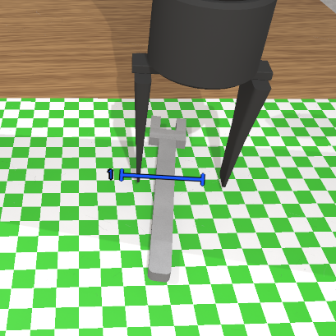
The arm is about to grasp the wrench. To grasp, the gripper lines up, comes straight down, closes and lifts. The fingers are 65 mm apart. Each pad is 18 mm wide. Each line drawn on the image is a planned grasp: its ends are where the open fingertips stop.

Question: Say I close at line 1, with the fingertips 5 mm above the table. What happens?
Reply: It's held firmly, and lifts cleanly.
